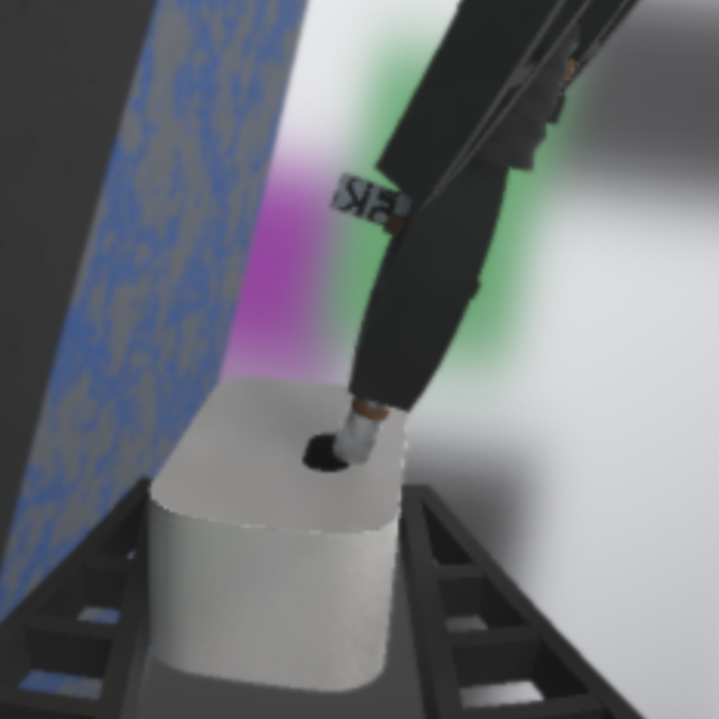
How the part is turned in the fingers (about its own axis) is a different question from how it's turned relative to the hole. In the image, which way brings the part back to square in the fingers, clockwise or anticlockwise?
clockwise
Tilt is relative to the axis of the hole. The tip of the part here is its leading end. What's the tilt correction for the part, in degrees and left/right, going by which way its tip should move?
17.1° right
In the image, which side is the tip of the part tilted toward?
Left
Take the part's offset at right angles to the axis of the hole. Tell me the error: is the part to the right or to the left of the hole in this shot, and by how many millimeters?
To the right, 2.8 millimeters
